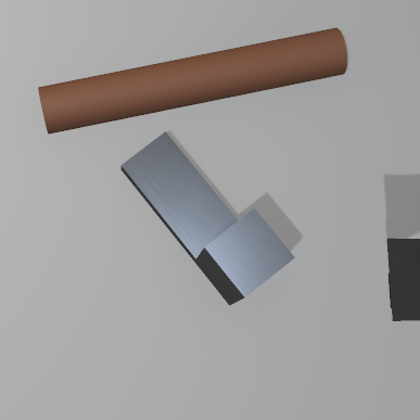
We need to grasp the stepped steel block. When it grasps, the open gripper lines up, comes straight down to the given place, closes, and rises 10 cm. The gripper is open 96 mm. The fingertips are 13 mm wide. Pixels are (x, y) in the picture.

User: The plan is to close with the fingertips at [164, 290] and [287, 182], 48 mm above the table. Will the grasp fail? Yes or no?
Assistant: No
